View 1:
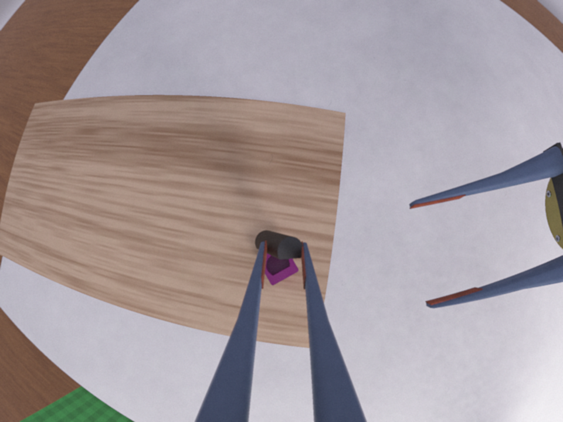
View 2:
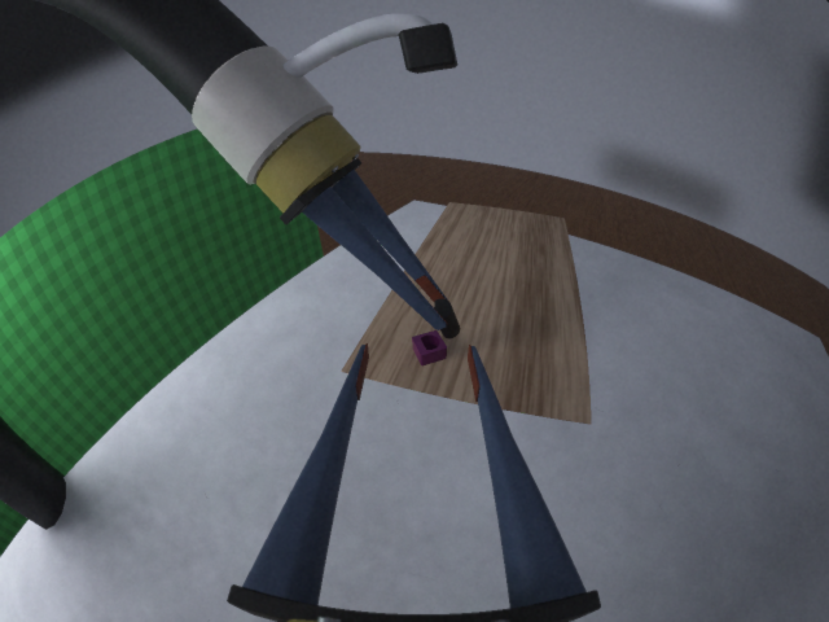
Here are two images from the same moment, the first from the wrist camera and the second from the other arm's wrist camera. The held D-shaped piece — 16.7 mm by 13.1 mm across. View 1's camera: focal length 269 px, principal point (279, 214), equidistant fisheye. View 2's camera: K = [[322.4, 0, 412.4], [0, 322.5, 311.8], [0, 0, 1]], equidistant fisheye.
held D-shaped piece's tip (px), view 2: (450, 329)
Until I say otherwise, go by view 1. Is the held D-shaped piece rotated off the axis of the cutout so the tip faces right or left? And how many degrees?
left, 25°
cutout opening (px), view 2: (429, 342)
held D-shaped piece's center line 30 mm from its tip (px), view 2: (442, 313)
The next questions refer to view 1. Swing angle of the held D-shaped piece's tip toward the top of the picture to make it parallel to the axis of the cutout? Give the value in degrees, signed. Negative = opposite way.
-10
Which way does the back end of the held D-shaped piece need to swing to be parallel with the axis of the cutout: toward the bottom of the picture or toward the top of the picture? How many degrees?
up, 10°
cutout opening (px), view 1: (277, 264)
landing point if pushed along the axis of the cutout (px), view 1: (266, 242)
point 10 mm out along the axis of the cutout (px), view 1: (277, 265)
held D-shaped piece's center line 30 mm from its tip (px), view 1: (284, 248)
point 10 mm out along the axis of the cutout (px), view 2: (429, 333)
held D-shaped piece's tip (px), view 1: (266, 241)
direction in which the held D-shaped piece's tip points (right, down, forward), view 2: [0.29, 0.43, 0.85]
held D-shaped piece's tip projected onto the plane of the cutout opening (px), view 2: (449, 336)
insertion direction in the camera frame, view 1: [0.00, 0.15, 0.99]
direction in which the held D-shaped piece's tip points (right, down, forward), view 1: [-0.42, -0.04, 0.91]
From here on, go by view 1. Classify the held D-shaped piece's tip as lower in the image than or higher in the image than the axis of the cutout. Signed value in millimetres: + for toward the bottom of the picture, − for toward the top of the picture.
-16.5
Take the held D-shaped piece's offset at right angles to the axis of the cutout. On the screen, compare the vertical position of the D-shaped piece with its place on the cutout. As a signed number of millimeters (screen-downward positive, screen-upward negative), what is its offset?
-16.5 mm
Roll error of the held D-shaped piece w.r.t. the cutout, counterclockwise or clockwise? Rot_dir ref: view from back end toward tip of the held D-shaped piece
clockwise
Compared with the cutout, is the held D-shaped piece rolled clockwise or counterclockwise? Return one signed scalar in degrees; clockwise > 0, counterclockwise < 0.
30
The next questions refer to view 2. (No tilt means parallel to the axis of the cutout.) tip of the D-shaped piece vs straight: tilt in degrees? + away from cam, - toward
+24°
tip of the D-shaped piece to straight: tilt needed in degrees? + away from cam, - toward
-24°
